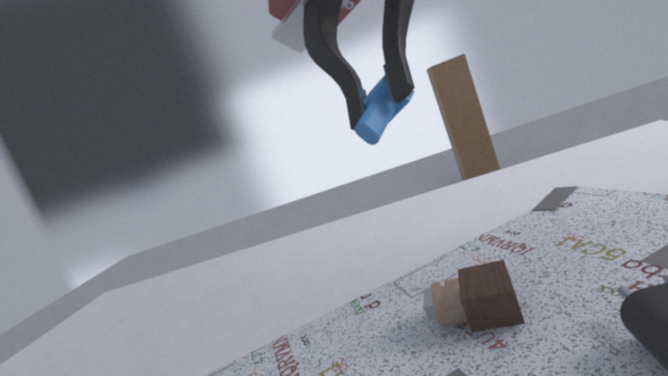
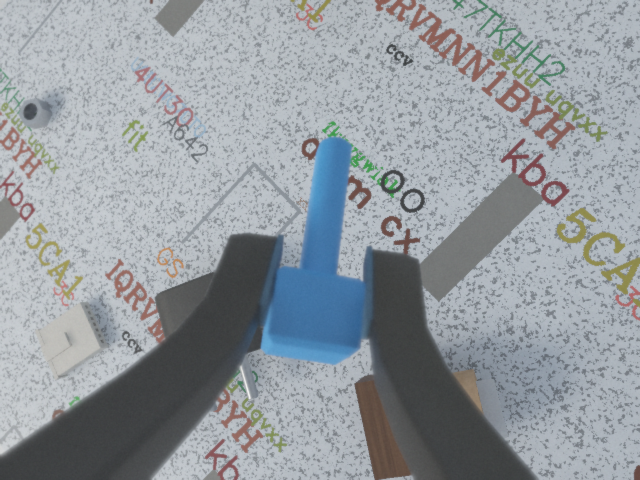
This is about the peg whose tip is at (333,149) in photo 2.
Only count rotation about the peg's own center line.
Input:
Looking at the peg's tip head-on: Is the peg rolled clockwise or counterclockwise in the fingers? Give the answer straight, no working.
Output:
Counterclockwise
